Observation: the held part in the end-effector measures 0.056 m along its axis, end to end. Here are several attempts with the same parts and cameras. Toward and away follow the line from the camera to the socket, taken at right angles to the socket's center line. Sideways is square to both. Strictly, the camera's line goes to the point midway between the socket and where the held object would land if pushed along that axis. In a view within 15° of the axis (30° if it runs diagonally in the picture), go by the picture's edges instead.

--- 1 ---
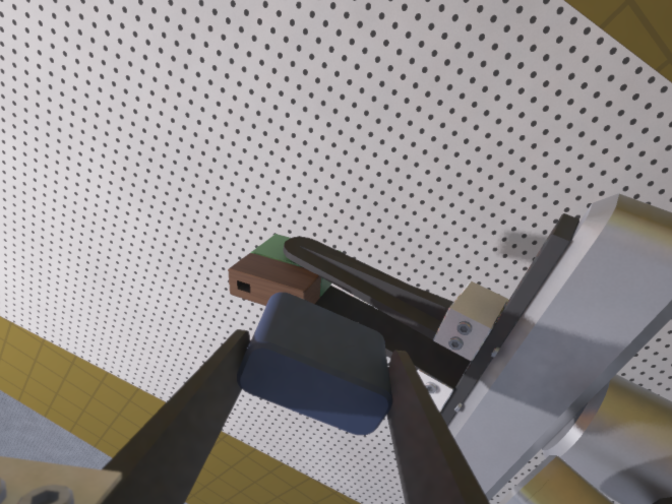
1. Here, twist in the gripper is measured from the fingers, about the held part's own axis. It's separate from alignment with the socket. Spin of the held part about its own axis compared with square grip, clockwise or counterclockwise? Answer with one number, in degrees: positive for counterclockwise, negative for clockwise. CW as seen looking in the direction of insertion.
-17
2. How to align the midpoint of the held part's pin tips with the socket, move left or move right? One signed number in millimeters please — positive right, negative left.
-24.4
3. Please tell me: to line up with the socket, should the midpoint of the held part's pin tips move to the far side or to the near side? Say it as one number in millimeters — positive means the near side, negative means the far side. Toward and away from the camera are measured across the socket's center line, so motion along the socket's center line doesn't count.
-19.6
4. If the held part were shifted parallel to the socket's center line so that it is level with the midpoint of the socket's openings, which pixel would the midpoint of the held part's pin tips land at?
(329, 307)
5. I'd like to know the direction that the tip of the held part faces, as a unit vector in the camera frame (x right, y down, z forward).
[0.07, -0.49, 0.87]

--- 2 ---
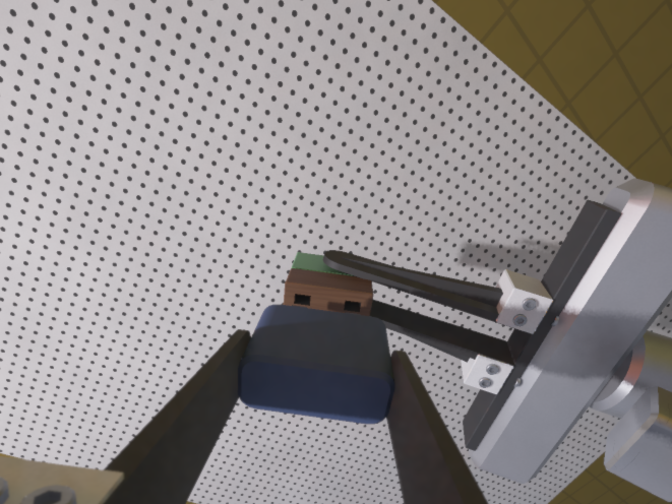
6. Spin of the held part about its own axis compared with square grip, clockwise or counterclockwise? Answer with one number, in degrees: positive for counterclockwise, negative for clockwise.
0
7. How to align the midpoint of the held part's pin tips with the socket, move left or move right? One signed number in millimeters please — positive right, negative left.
+0.2
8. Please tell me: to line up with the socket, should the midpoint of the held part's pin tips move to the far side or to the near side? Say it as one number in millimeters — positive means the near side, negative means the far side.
0.0
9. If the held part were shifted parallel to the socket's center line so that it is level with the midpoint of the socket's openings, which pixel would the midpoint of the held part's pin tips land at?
(326, 303)
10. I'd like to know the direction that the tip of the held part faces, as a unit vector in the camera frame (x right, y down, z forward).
[0.07, -0.49, 0.87]

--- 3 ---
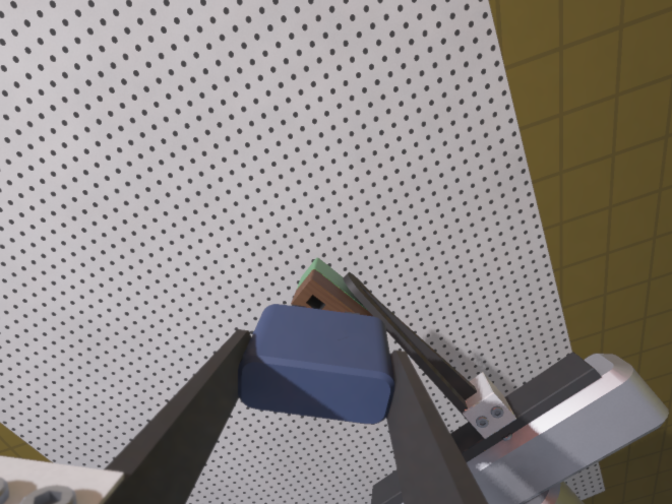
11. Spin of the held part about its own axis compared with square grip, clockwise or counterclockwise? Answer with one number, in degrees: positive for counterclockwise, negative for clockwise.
0
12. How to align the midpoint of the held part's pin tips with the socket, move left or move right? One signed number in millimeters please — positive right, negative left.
+4.9
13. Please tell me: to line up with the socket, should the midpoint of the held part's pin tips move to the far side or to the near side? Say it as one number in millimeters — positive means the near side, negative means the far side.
-3.0
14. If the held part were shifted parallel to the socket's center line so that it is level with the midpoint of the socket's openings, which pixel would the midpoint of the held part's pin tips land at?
(325, 311)
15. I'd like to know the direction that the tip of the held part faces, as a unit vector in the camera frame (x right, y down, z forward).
[0.07, -0.49, 0.87]

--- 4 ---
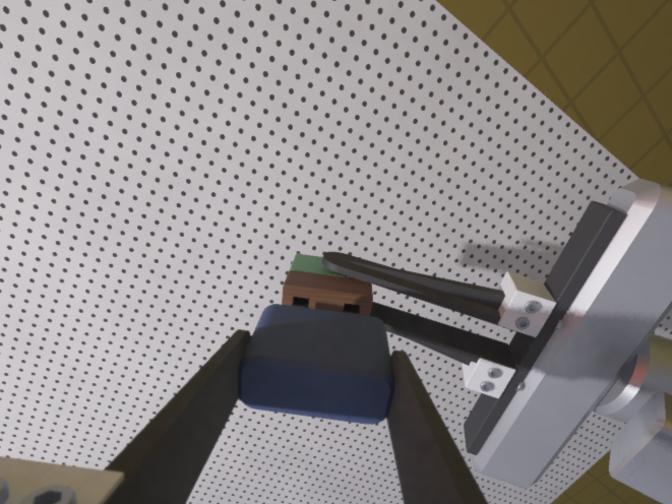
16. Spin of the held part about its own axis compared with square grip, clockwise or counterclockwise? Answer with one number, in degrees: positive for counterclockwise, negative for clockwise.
0
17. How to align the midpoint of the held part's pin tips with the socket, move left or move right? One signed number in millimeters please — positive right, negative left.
0.0
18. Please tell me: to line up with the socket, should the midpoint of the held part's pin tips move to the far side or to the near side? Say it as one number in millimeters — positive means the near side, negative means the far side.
0.0
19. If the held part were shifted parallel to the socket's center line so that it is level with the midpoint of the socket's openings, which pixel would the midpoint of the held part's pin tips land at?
(326, 305)
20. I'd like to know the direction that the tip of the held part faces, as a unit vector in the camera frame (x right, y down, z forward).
[0.07, -0.49, 0.87]

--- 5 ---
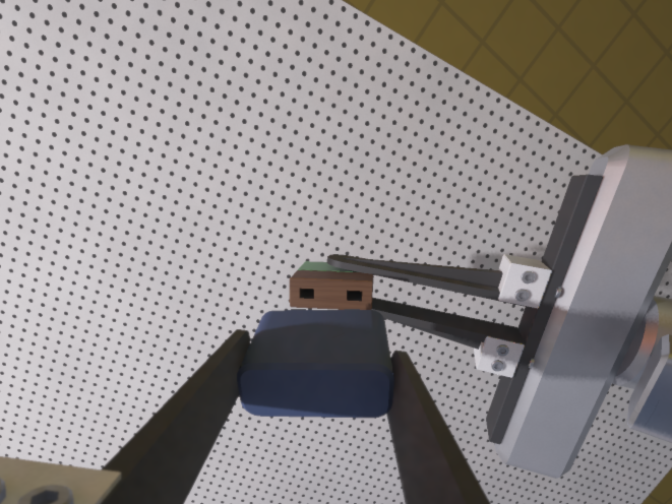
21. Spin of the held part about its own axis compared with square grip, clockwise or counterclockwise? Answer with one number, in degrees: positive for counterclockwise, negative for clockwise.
+9
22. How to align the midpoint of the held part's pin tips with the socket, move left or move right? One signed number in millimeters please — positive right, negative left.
-0.8
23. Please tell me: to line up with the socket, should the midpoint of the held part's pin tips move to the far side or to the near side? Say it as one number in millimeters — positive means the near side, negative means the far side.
+2.0
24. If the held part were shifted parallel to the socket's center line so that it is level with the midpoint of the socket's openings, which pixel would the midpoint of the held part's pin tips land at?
(330, 299)
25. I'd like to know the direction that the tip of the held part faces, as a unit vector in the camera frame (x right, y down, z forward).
[0.07, -0.49, 0.87]
